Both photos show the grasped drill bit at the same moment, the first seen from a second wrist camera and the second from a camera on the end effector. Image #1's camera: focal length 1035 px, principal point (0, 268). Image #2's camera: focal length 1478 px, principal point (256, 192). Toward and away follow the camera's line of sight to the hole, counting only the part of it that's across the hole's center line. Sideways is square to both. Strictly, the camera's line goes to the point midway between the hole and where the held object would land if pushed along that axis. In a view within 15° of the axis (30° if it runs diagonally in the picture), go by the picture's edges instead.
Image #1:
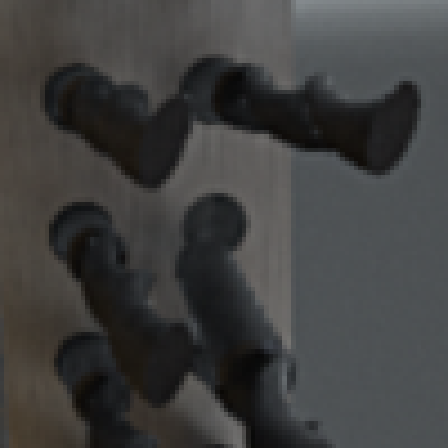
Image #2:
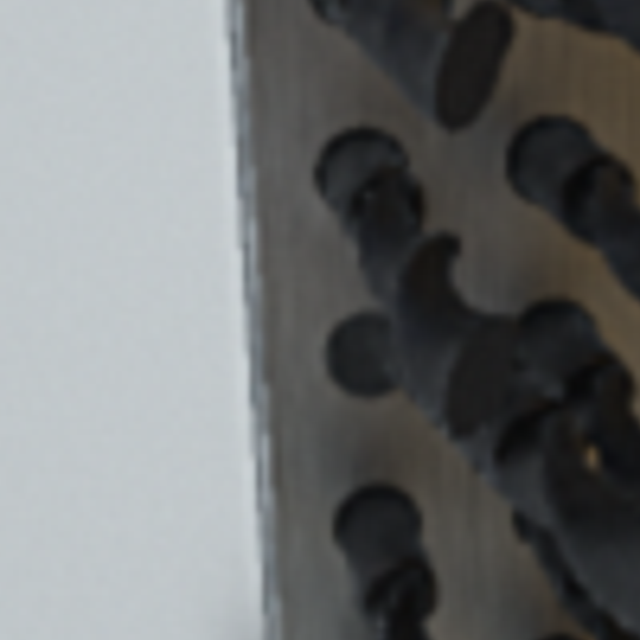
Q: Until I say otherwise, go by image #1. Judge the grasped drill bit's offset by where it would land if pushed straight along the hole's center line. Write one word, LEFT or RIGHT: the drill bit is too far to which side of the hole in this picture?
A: LEFT
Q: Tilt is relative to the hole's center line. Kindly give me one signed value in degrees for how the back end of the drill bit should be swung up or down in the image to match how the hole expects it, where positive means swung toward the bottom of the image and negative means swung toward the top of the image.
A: -6°
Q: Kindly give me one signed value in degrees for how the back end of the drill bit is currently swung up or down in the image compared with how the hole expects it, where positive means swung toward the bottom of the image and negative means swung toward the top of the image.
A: +6°
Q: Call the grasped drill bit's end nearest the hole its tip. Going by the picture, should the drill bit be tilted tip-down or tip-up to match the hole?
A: tip-down
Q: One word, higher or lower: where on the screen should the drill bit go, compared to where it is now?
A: higher
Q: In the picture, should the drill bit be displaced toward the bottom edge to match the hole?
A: No
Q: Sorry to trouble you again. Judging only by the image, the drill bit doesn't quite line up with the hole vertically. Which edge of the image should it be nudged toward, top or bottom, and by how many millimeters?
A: Top, 5.9 mm
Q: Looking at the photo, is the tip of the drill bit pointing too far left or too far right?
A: It's pointing too far right.
